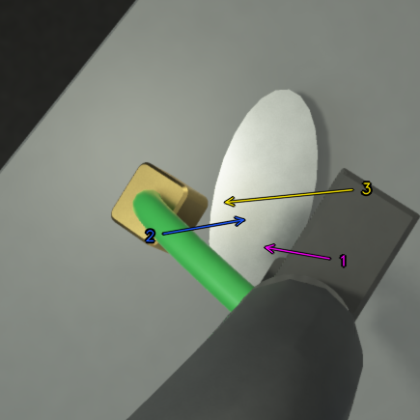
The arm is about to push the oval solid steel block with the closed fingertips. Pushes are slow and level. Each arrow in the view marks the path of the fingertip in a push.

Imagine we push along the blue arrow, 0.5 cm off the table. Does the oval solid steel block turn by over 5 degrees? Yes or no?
Yes
